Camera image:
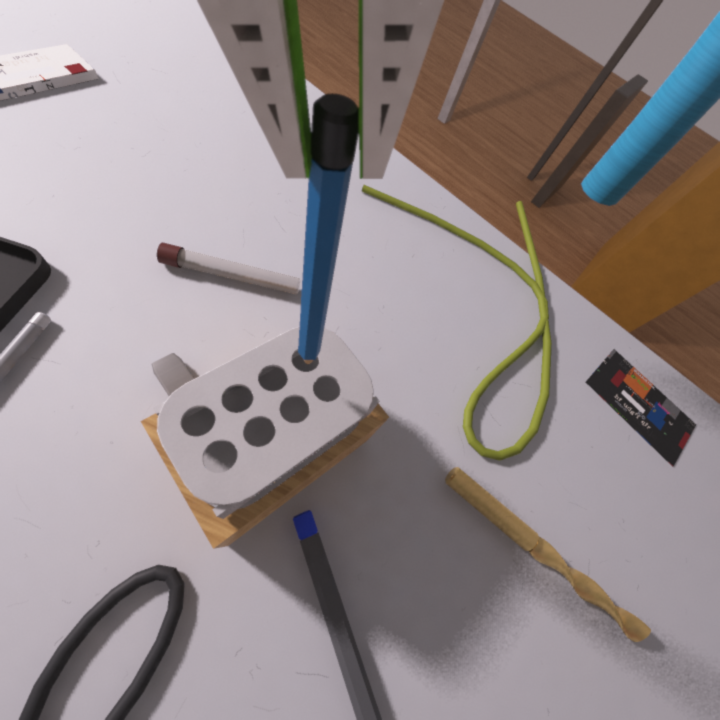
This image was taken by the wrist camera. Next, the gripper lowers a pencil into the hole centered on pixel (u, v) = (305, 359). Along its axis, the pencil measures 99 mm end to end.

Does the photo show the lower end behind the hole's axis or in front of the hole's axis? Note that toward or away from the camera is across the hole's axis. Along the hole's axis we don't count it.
in front

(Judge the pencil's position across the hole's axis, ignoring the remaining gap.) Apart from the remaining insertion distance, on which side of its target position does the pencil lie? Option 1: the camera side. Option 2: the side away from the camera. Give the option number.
1

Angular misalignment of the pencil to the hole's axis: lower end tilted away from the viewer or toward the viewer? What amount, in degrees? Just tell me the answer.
1 deg toward

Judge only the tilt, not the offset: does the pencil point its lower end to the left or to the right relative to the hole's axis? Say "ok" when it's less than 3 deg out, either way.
ok

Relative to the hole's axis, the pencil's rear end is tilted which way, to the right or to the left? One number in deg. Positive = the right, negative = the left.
-2

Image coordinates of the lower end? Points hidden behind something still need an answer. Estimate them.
(307, 364)

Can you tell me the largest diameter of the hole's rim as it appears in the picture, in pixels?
28

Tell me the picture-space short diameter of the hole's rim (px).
25

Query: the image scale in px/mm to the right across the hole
2.2

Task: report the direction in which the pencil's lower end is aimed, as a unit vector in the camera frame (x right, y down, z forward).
[-0.18, 0.46, 0.87]

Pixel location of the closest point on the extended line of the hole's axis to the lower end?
(307, 347)

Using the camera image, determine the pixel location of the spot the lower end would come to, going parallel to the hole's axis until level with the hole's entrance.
(305, 375)
